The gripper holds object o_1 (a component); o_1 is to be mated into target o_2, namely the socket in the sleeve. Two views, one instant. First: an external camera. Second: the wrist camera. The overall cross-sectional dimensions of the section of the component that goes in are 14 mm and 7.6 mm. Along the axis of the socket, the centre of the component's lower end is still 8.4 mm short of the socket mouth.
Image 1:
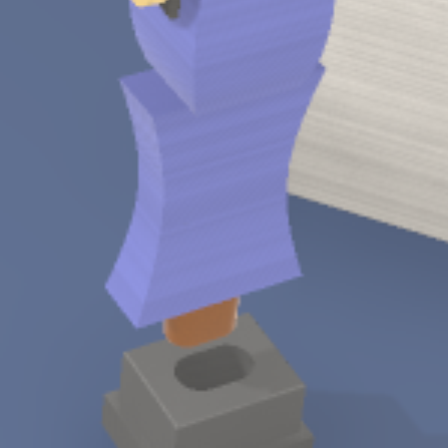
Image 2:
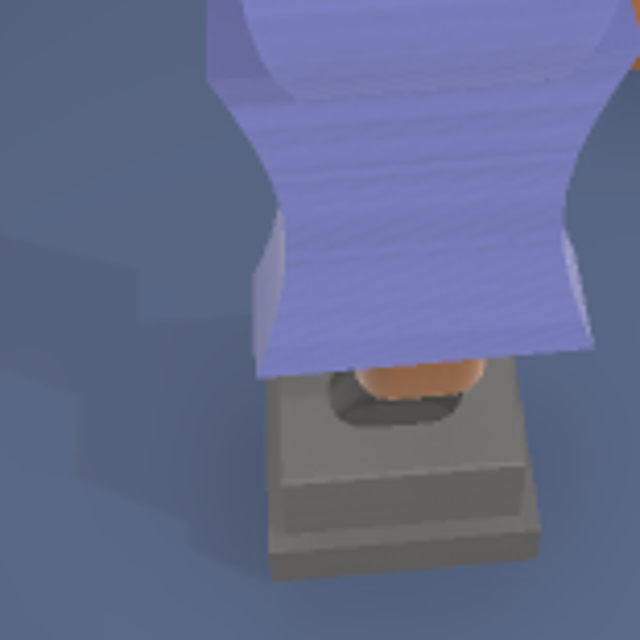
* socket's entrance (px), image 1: (214, 367)
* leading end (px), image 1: (199, 328)
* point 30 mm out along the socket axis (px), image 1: (229, 242)
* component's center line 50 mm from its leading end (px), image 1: (220, 104)
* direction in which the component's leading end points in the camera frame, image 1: [-0.03, 0.88, 0.48]
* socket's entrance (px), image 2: (395, 389)
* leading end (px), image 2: (420, 366)
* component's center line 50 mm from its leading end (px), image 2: (420, 62)
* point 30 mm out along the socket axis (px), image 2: (391, 230)
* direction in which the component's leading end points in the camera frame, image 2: [0.00, 0.69, 0.72]
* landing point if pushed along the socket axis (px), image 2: (420, 406)
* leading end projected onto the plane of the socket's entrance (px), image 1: (195, 362)
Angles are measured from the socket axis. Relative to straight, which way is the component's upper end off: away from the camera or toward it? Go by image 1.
Its upper end is off away from the camera.
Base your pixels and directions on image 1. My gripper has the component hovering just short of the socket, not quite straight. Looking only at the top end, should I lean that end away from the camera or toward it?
Toward the camera.
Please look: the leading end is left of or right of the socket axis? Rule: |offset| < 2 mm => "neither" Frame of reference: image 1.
left
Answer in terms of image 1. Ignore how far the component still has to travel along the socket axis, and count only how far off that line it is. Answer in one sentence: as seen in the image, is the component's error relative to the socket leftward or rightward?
Its error is leftward.
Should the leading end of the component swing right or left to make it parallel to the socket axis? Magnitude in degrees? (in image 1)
left, 1.0°
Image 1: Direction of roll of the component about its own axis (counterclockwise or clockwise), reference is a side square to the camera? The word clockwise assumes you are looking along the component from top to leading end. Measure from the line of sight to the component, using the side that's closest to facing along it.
counterclockwise
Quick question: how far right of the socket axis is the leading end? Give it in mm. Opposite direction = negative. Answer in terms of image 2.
3
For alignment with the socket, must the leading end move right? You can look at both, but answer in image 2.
no
